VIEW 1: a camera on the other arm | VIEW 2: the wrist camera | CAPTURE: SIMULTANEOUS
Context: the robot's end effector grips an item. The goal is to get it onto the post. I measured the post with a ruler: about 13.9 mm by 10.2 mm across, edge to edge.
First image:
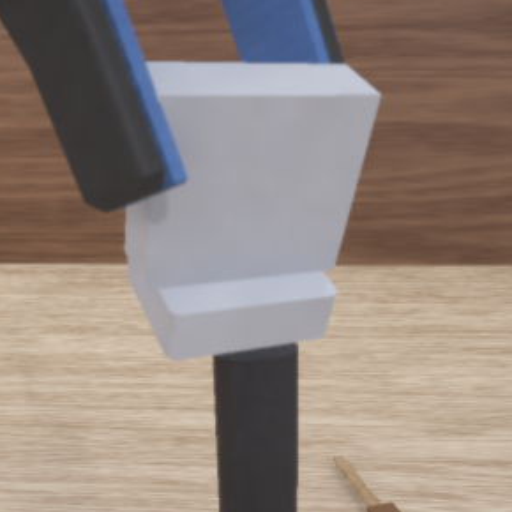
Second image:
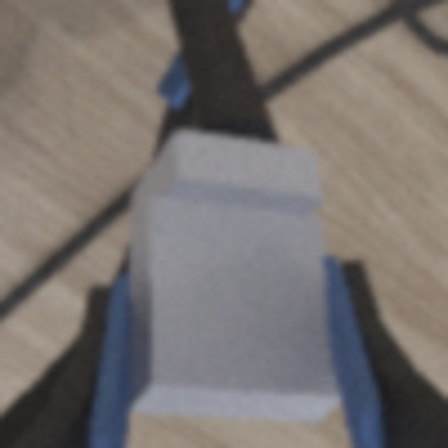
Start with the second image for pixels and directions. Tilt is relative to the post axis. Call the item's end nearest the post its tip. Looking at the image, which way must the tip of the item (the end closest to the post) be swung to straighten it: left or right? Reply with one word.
left
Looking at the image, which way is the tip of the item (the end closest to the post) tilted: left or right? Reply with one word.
right
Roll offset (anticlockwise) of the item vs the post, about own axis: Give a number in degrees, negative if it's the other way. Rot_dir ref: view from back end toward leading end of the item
+9
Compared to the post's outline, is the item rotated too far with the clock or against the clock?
against
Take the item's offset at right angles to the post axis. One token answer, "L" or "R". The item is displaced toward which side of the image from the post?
L
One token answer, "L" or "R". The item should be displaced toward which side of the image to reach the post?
R
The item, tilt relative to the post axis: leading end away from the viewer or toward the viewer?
toward
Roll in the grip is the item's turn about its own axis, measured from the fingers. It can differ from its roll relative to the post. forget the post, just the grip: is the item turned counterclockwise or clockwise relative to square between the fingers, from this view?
clockwise
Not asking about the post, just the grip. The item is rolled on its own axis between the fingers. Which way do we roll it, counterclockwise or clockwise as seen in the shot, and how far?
Counterclockwise, 24°
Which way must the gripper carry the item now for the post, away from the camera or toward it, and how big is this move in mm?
Away from the camera, 2.6 mm.
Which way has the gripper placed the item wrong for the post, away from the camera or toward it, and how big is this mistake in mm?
Toward the camera, 2.6 mm.
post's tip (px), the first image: (255, 348)
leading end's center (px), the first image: (224, 305)
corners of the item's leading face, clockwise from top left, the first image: (124, 273), (271, 258), (328, 338), (167, 363)
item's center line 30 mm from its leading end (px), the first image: (255, 114)
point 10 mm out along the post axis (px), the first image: (254, 287)
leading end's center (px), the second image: (223, 173)
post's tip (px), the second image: (242, 145)
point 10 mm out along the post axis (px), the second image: (255, 185)
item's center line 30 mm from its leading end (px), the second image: (236, 370)
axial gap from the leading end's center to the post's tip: 7.8 mm
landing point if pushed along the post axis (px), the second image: (215, 142)
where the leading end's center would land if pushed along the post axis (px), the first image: (226, 353)
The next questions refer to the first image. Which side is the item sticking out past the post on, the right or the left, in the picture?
left
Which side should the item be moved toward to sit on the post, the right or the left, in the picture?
right
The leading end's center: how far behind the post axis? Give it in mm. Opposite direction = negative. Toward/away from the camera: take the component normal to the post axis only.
-2.2
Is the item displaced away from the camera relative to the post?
No
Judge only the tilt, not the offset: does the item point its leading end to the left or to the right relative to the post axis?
left
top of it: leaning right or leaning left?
right
